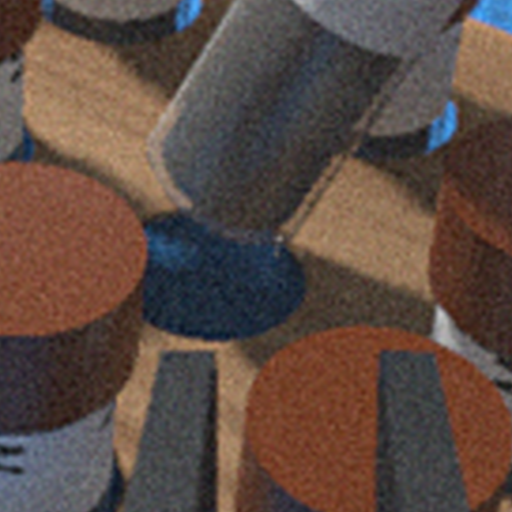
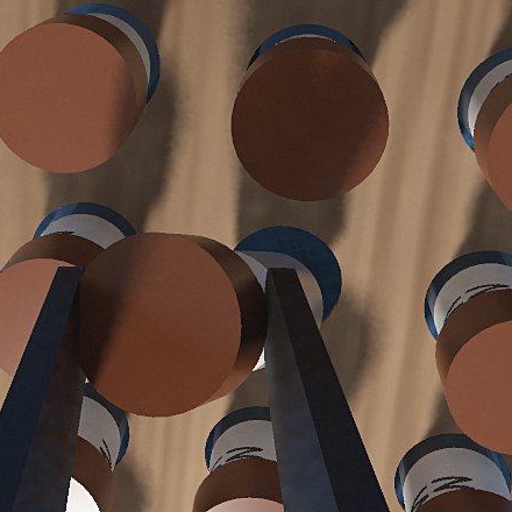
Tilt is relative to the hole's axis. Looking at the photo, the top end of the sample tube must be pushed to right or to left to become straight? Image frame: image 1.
left
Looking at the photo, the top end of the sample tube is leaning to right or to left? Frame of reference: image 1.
right
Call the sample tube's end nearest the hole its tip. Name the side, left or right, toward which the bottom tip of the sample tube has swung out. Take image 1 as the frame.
left
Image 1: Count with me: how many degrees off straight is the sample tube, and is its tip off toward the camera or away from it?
6 degrees, toward the camera.
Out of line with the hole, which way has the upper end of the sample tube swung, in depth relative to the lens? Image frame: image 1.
Away from the lens
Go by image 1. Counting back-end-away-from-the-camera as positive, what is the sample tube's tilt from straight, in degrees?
6 degrees
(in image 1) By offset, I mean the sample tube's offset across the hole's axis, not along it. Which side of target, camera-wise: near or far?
Far.
